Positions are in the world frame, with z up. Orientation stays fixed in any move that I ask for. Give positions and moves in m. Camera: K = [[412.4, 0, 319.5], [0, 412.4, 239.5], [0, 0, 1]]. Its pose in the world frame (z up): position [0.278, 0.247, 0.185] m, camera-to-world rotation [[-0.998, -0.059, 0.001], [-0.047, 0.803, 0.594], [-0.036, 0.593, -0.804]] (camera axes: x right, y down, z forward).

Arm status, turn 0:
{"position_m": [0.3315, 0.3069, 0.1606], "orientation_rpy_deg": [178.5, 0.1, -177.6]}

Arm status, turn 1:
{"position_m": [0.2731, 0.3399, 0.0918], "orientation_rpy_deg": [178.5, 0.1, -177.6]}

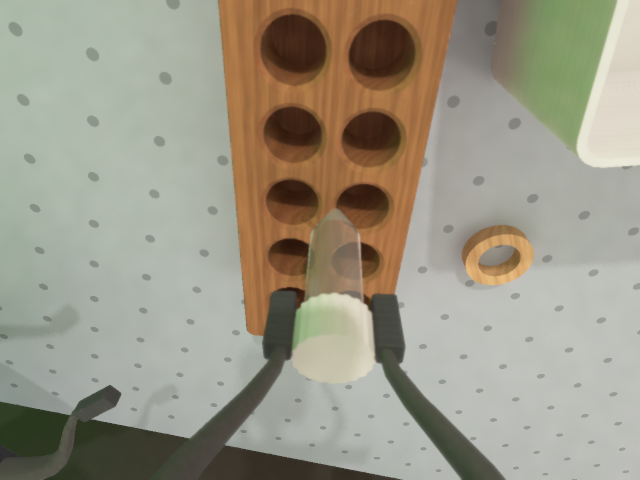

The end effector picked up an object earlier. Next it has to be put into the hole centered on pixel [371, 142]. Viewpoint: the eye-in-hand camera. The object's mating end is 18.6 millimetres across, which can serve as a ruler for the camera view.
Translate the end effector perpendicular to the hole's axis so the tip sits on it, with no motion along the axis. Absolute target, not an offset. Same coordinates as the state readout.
[0.2619, 0.3103, 0.0918]

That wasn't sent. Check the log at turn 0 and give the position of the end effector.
[0.3315, 0.3069, 0.1606]

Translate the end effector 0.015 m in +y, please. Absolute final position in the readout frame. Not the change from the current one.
[0.2731, 0.3549, 0.0918]
